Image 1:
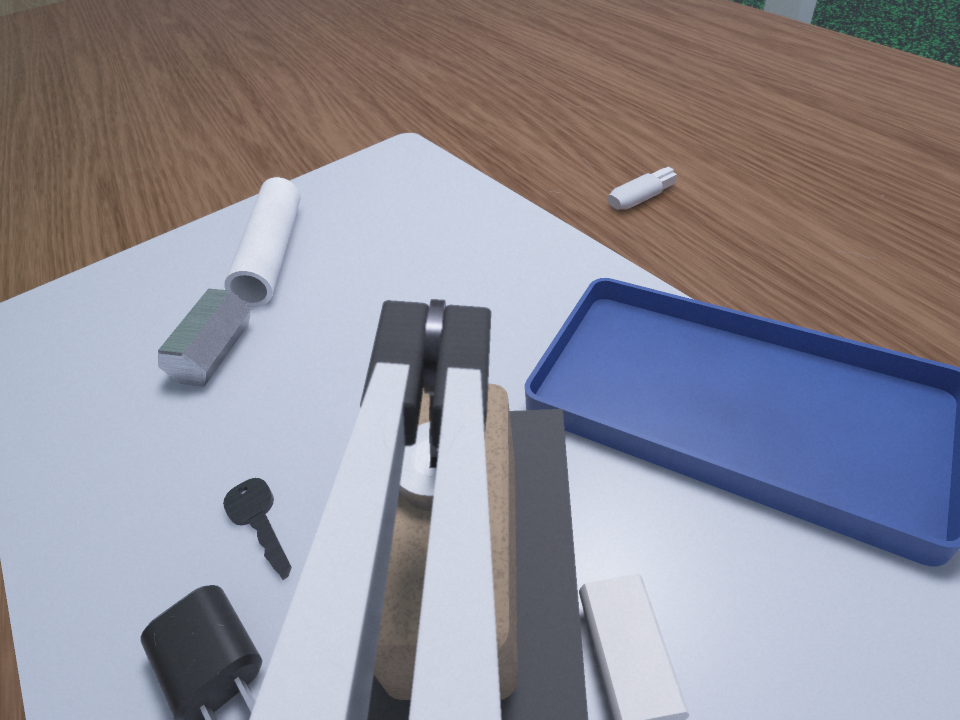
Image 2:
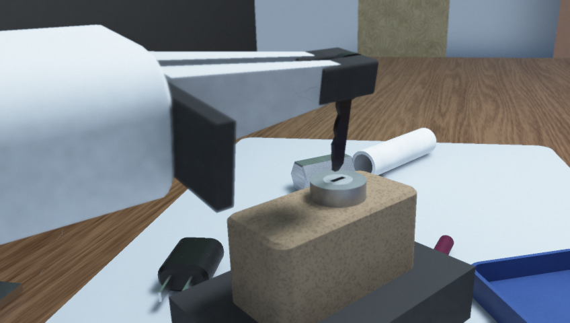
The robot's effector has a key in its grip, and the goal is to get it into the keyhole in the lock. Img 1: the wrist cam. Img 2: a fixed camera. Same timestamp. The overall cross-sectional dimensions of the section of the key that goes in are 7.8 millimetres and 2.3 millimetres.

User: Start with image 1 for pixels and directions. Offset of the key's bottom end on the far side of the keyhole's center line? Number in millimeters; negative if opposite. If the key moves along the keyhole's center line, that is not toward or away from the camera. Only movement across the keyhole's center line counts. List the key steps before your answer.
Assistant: Image 1: tip at x=434, y=453, keyhole at x=434, y=456
Image 2: tip at x=335, y=170, keyhole at x=337, y=179
Let g be the gap along the axis, d the offset away from image 1's camera, and s the offset to the right in image 1
s ≈ 0.0 mm
In image 1 it looks 0.8 mm out along the axis: 0.59 g + 0.81 d = 0.8
In image 2 it looks 4.1 mm out along the axis: 0.94 g + 0.31 d - 0.16 s = 4.1
Solving: g = 5.3 mm, d = -2.9 mm
Final answer: -2.9

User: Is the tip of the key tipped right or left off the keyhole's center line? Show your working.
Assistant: Tip at x=434, y=453
50 mm back along its center line: x=435, y=327
If it were straight, that would be at x=400, y=326
The difference has a component of 33.6 px right
At about 4.44 px/mm, that's 33.6 / 4.44 = 7.6 mm
Its top leans asin(7.6 / 50) = 9° that way, so its tip points left
Final answer: left

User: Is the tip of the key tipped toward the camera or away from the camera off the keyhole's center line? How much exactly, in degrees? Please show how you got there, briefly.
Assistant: If it were straight, the key would be seen about 36° from end-on
It's seen about 34° from end-on
Its top leans 36 - 34 = 2° toward the camera, so its tip points away from the camera
Final answer: away, 2°

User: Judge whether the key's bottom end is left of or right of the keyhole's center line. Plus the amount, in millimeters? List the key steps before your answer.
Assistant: Tip at x=434, y=453, keyhole at x=434, y=456
Gap along the axis ≈ 5.4 mm
Pushed straight in, it lands at x=436, y=464
Its miss has a component of 0.1 px right
Scale that way ≈ 3.42 px/mm
Offset = 0.1 / 3.42 = 0.0 mm
Final answer: 0.0 mm

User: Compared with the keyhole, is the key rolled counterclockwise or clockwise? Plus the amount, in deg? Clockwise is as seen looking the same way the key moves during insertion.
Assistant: clockwise, 1°
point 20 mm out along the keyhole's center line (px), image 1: x=423, y=414
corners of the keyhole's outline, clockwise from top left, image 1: x=431, y=445, x=440, y=444, x=438, y=468, x=429, y=468
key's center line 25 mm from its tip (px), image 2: x=341, y=119
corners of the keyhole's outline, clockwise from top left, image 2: x=329, y=180, x=342, y=176, x=346, y=177, x=333, y=182
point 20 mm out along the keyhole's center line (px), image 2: x=338, y=137
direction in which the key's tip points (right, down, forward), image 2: [-0.07, 0.90, 0.43]
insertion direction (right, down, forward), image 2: [0.03, 0.95, 0.32]
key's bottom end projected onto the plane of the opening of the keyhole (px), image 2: x=335, y=181

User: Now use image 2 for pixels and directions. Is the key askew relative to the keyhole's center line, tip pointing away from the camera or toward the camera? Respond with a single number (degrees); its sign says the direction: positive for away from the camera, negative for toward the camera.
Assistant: +7

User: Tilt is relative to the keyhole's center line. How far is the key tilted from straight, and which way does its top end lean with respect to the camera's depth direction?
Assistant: 7 degrees, top end toward the camera
